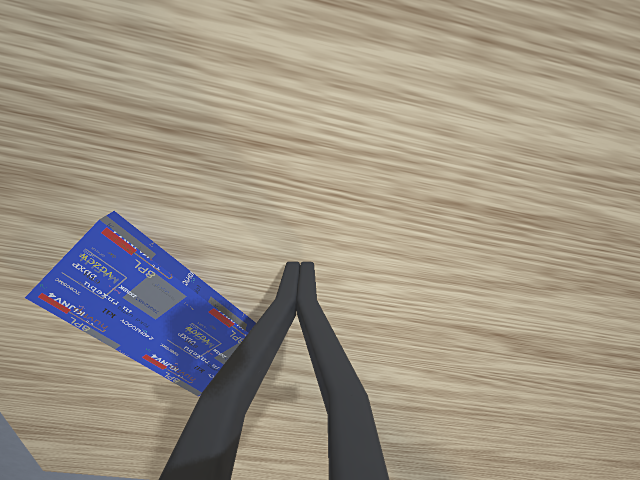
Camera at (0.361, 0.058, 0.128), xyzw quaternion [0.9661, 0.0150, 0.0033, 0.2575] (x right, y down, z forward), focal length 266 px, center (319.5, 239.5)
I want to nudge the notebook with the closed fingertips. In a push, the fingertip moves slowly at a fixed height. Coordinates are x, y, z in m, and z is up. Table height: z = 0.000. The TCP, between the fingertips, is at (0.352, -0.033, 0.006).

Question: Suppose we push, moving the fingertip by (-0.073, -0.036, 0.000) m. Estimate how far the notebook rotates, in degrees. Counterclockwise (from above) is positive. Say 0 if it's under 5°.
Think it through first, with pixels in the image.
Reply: The push goes from (300, 271) to (185, 313).
In the image, it goes mostly left.
The center of mass is at (164, 321).
The push's line passes through the center of mass.
Pushing left, through the center of mass, slides it with almost no turn.
Answer: 0

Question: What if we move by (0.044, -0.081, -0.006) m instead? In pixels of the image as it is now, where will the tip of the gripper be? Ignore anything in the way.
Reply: (361, 355)
